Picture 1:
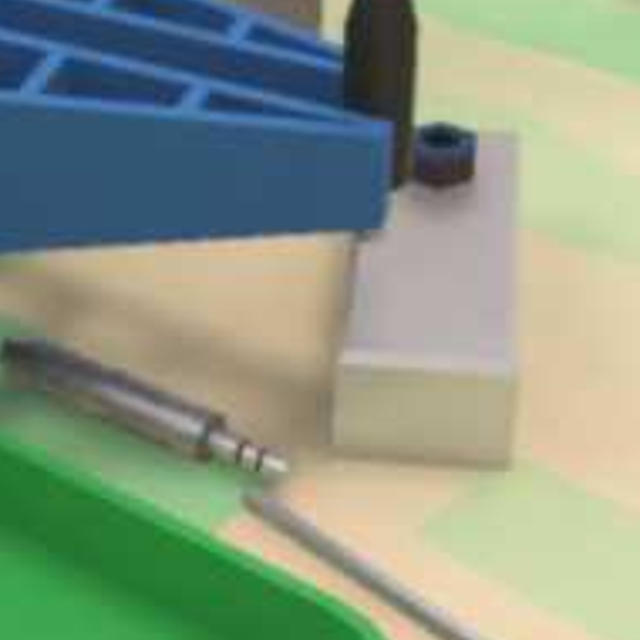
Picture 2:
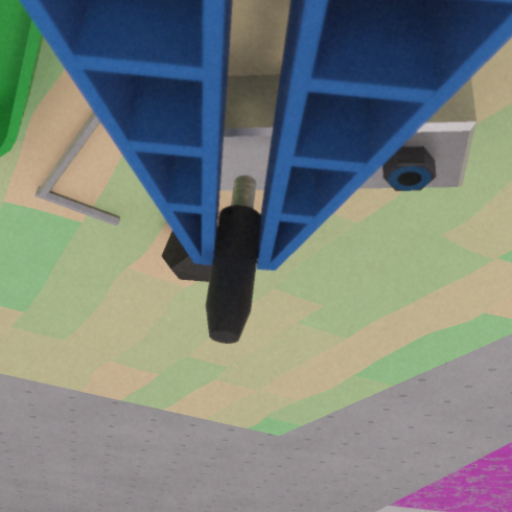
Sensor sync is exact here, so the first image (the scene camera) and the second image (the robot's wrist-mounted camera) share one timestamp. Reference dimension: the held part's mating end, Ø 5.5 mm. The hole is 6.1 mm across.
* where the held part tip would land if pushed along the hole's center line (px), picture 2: [247, 160]

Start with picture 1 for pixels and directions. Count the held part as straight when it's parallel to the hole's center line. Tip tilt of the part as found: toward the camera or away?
As found, the tip is tilted 2° away from the camera.

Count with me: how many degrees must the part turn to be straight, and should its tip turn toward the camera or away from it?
2 degrees, toward the camera.
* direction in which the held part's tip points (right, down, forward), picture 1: [0.05, 0.79, 0.61]
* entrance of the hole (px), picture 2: [409, 178]

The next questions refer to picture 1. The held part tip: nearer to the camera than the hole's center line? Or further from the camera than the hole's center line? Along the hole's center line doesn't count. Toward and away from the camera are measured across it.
nearer

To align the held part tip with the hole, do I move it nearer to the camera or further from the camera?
further
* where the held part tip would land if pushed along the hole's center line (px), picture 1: [370, 271]
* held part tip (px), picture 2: [245, 179]
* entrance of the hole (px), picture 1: [440, 139]
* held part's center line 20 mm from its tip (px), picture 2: [236, 249]
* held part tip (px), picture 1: [372, 237]
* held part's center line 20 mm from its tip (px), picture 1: [377, 120]
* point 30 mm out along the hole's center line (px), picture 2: [415, 284]
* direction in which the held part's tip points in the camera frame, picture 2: [0.11, -0.86, 0.51]
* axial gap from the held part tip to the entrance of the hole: 0.0060 m

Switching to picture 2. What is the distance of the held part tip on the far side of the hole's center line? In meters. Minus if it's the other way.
-0.0077
